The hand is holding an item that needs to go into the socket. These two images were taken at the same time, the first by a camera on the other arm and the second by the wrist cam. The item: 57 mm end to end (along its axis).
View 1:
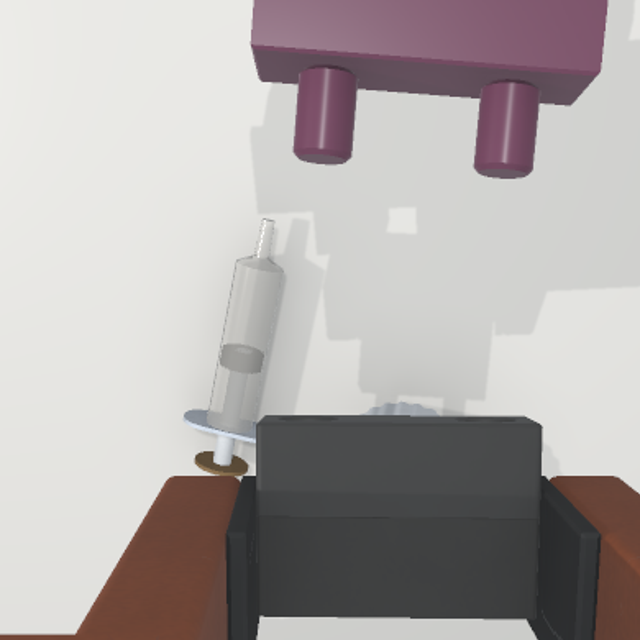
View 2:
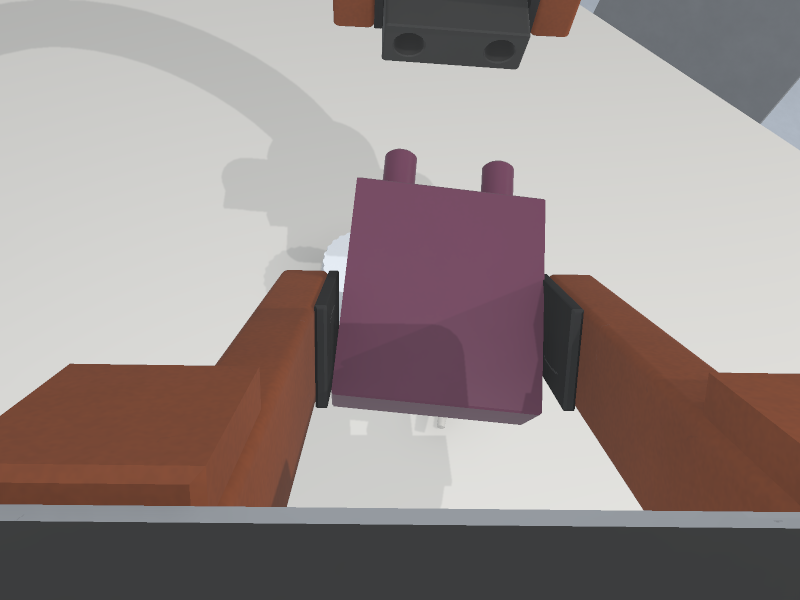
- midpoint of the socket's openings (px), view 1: (396, 419)
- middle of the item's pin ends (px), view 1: (412, 166)
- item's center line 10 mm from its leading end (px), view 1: (419, 82)
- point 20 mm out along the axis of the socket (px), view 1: (399, 255)
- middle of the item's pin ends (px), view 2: (449, 161)
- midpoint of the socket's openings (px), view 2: (454, 48)
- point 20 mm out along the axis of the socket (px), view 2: (456, 117)
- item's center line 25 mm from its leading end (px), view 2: (442, 263)
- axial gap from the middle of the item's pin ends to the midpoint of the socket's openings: 31 mm
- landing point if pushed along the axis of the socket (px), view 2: (447, 53)
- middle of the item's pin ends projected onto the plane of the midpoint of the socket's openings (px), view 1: (408, 418)

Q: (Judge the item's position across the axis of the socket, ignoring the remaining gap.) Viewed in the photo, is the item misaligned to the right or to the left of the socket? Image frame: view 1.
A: Right

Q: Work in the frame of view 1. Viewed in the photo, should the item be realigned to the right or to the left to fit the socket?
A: Left

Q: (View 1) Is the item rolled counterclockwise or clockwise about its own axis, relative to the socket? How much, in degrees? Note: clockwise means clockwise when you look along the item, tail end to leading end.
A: 1 degree counterclockwise

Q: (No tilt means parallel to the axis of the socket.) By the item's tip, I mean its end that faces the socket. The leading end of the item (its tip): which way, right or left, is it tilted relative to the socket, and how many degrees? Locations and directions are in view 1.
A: Left, 4°

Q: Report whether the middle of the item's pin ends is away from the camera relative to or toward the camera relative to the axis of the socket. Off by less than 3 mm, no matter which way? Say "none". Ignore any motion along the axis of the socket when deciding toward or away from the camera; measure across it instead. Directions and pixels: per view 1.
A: none

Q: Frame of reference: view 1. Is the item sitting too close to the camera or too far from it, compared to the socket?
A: Too far

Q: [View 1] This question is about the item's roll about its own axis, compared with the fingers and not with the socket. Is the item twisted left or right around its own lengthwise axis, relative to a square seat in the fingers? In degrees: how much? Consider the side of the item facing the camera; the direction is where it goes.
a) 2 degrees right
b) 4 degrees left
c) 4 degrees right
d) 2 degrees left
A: b

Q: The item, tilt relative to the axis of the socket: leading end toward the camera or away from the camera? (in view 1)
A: toward
